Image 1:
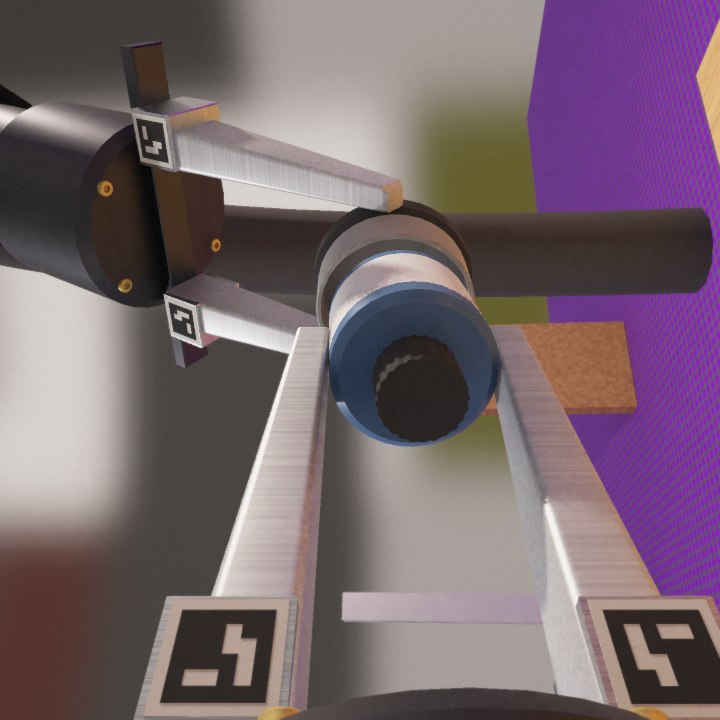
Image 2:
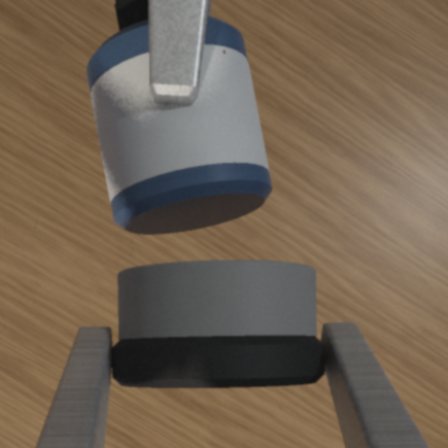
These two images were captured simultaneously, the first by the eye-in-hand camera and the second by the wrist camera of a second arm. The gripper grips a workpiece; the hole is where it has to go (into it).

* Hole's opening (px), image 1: (395, 309)
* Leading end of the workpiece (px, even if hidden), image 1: (399, 316)
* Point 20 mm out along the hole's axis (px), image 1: (399, 347)
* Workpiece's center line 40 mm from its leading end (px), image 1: (417, 382)
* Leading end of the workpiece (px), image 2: (194, 215)
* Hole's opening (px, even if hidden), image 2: (215, 272)
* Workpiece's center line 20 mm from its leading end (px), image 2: (177, 125)
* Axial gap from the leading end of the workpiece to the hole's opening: 12.4 mm
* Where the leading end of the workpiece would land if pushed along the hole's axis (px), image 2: (195, 272)
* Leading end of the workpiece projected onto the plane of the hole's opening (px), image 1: (396, 294)

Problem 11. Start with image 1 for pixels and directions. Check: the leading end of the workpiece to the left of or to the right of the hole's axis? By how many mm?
Right, 0.7 mm

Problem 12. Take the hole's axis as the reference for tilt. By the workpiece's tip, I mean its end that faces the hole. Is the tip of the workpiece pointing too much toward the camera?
No

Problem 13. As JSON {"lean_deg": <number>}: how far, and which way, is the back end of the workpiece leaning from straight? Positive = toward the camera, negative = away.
{"lean_deg": 9.3}

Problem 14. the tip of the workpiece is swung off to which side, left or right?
left

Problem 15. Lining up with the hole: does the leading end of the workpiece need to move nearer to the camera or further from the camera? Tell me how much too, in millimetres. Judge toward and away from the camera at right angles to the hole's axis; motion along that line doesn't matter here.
Further, 4.3 mm

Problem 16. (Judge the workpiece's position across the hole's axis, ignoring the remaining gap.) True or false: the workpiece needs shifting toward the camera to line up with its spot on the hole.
False

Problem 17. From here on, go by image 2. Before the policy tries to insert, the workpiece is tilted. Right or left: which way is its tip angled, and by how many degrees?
Right, 9.7 degrees

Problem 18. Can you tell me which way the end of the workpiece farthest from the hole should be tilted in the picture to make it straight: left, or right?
Right
